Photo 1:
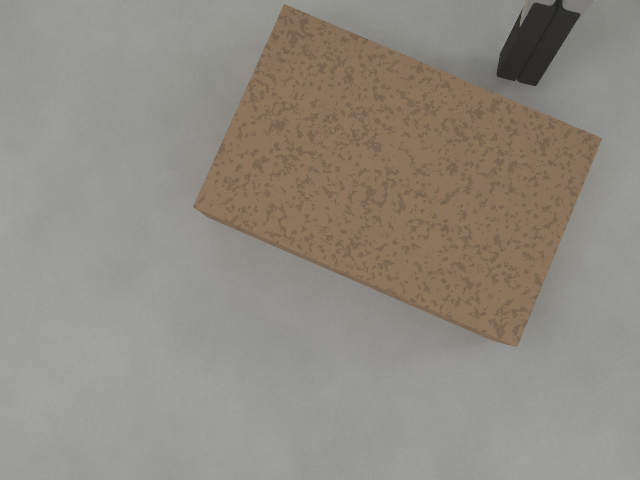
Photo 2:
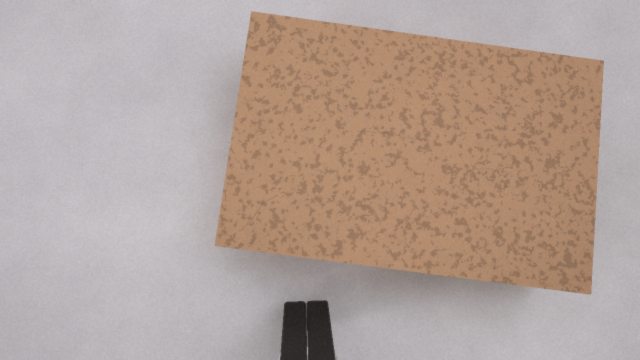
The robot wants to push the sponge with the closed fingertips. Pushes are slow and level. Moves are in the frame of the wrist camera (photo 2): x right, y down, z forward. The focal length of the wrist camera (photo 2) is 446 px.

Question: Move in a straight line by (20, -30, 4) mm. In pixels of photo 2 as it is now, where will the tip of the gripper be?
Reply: (371, 216)

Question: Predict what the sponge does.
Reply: It slides along with almost no turn.
